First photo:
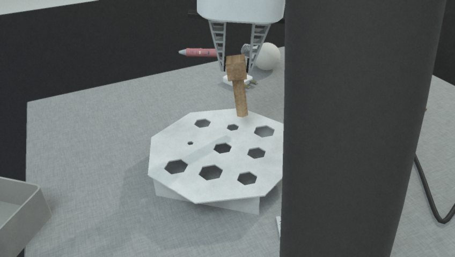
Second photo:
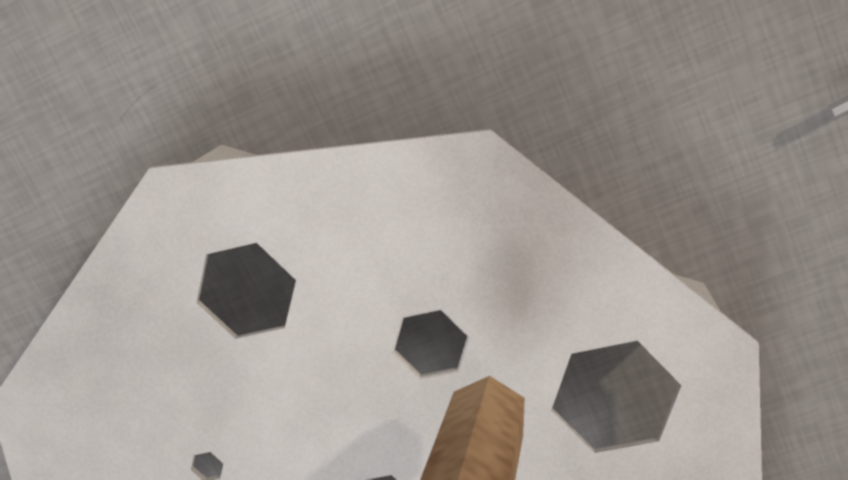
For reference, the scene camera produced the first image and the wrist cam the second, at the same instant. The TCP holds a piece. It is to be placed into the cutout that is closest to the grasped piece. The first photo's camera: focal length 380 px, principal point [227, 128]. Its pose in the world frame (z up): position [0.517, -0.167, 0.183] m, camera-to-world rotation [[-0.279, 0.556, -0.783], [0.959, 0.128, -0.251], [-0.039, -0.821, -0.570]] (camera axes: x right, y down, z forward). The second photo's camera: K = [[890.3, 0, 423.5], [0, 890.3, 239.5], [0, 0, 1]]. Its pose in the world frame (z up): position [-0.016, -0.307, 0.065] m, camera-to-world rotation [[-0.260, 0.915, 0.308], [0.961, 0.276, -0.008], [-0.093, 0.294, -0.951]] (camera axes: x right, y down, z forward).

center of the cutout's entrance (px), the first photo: [232, 127]
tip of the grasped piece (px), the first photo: [242, 114]
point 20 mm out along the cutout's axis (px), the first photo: [232, 115]
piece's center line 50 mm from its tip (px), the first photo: [238, 82]
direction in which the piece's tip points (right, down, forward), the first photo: [0.14, 0.84, 0.53]
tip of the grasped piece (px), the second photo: [488, 413]
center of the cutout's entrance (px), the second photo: [430, 344]
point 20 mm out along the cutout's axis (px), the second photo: [422, 380]
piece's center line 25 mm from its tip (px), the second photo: [472, 470]
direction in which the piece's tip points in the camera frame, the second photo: [0.19, -0.25, 0.95]
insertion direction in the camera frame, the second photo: [0.09, -0.29, 0.95]
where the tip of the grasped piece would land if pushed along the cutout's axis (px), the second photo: [490, 364]
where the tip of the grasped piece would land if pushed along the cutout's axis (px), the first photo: [242, 128]
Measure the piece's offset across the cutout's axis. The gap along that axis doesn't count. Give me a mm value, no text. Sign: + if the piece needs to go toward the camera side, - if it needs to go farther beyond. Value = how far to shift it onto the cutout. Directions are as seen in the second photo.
3
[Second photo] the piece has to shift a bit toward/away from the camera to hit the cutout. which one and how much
toward, 3 mm
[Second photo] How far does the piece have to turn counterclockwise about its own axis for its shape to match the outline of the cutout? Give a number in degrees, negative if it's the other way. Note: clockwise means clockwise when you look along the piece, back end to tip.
-15
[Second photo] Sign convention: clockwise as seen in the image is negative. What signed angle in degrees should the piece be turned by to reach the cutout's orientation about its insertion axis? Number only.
-15
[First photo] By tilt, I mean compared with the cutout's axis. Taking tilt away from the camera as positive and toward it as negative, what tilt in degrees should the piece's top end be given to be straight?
-2°
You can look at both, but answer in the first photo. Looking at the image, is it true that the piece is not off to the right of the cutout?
No
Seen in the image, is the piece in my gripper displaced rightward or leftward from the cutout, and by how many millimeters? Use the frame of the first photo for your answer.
Rightward, 15 mm
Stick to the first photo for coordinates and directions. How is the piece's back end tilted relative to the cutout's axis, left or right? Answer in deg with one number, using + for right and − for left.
-6
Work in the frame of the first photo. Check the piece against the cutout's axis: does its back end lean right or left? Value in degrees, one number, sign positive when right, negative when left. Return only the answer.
-6
